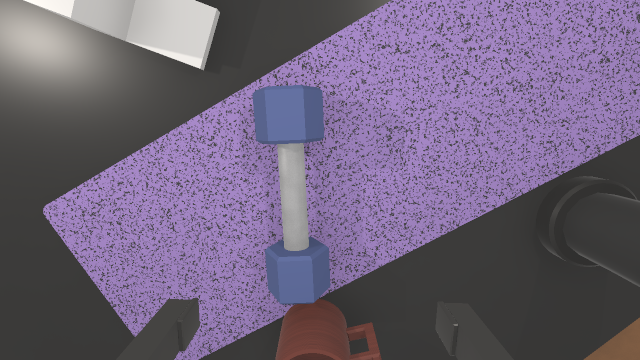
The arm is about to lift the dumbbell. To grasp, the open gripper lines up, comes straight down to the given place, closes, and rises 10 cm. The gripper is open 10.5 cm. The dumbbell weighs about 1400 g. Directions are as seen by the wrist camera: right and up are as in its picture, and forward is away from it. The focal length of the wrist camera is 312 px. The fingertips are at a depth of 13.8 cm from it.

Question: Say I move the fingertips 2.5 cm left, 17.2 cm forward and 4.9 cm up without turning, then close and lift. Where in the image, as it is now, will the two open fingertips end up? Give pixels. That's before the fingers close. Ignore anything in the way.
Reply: [241, 189] and [346, 191]

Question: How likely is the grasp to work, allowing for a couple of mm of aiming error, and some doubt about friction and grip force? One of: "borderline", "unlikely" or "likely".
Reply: likely

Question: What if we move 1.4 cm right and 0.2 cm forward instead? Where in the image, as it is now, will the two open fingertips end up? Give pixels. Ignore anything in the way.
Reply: [232, 309] and [465, 313]

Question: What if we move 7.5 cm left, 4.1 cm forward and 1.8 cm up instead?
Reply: [96, 250] and [279, 253]

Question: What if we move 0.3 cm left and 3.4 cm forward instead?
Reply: [218, 285] and [408, 288]

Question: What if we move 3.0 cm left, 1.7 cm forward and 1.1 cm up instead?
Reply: [153, 275] and [363, 278]
